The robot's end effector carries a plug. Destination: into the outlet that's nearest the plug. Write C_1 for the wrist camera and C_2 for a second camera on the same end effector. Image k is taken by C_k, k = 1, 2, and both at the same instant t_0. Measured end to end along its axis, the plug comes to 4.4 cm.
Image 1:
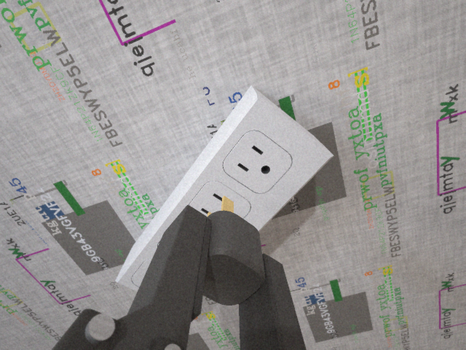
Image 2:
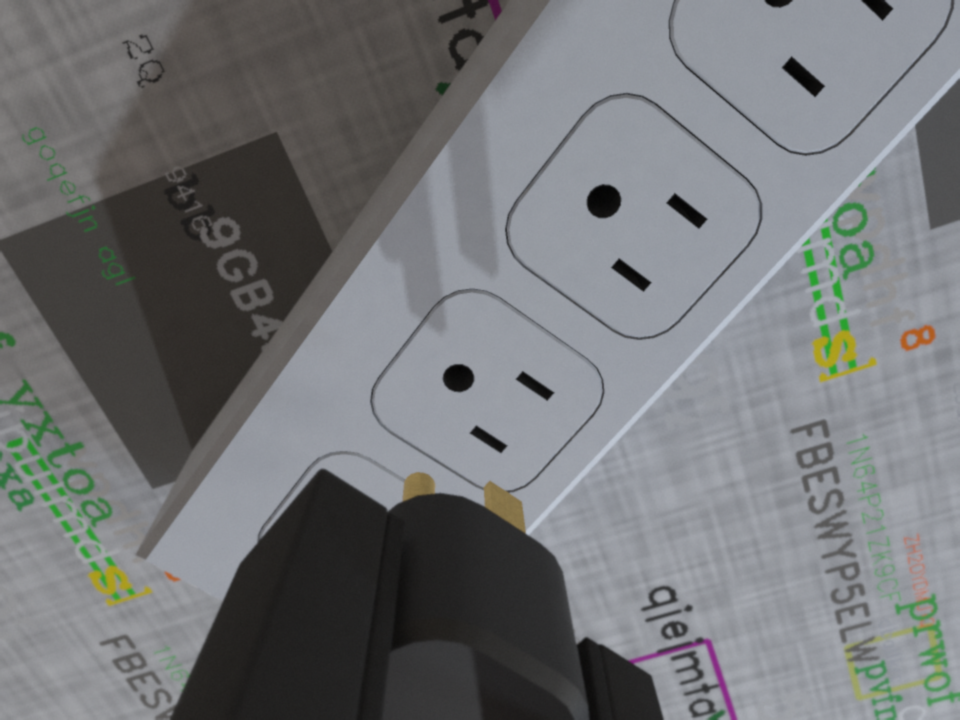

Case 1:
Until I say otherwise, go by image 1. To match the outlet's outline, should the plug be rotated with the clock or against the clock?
against

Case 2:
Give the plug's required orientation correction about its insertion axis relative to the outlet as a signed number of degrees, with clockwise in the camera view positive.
-2°

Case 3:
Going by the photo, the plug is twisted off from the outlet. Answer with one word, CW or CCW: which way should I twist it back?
CCW

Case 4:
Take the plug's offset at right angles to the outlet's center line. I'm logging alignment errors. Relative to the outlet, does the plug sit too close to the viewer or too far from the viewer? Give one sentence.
It sits too close to the viewer.

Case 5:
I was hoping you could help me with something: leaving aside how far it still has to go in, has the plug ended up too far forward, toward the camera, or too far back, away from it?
forward

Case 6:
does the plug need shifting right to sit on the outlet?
no

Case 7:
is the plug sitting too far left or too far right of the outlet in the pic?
too far right

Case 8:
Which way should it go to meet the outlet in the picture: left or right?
Left
